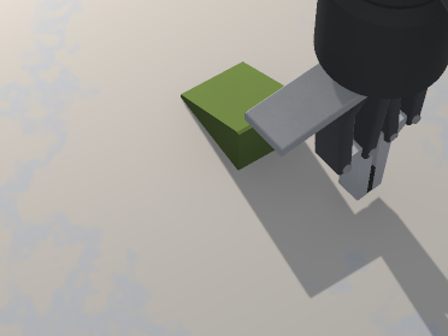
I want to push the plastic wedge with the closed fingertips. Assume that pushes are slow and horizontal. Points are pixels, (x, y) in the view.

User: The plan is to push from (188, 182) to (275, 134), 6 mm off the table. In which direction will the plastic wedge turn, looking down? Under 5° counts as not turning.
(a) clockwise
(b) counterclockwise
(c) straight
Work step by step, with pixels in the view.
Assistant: In the view, it goes mostly right.
The center of mass is at (249, 113). Projected to the push's height, it's at (248, 119).
The push's line passes below the center of mass.
Pushing right, below the center of mass, turns it counterclockwise.
Answer: b
